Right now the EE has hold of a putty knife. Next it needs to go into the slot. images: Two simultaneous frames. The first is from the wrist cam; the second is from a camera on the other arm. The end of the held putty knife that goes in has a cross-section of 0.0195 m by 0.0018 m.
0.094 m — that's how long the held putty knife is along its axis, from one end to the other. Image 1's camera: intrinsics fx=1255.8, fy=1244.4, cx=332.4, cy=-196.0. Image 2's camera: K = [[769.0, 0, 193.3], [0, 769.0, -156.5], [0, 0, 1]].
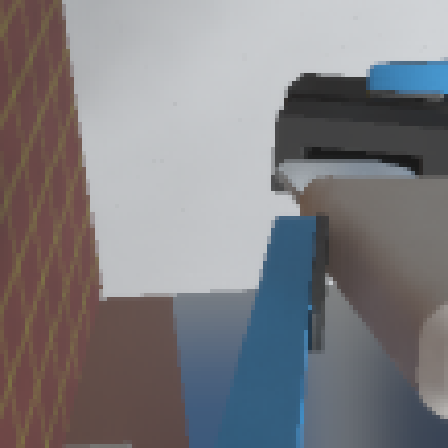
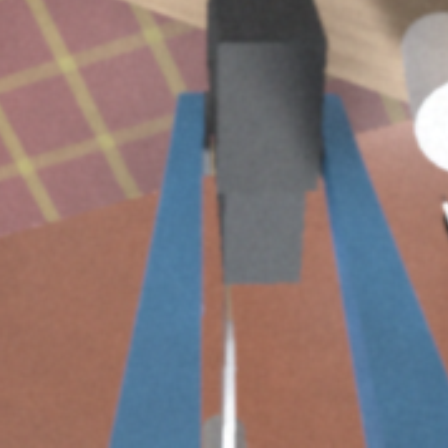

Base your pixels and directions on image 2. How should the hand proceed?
Tilt the putty knife's rear end 16.9° farther from the camera, pivoting on its tip. Move the putty knife 4 mm right and 3 mm closer to the camera. Then guide it straight in.
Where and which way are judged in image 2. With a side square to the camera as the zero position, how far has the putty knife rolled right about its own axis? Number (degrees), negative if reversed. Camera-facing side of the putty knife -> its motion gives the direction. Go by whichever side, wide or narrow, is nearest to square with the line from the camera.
3.5
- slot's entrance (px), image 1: x=361, y=161
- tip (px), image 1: x=330, y=163
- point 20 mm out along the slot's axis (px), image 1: x=353, y=183
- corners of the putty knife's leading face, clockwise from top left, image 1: x=284, y=160, x=376, y=161, x=376, y=166, x=284, y=166
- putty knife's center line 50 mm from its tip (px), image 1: x=416, y=239
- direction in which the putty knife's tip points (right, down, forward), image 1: [-0.20, 0.10, 0.97]
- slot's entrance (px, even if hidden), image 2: x=252, y=212
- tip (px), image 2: x=228, y=297
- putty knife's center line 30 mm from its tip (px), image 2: x=225, y=432
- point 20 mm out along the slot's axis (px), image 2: x=250, y=287
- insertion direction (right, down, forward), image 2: [0.00, -0.94, -0.35]
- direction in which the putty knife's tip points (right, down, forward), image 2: [0.02, -1.00, -0.07]
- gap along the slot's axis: 26 mm
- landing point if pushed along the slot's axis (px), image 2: x=230, y=199
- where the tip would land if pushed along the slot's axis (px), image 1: x=344, y=136
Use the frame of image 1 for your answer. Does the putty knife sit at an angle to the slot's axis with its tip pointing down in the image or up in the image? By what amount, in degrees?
down, 0.3°
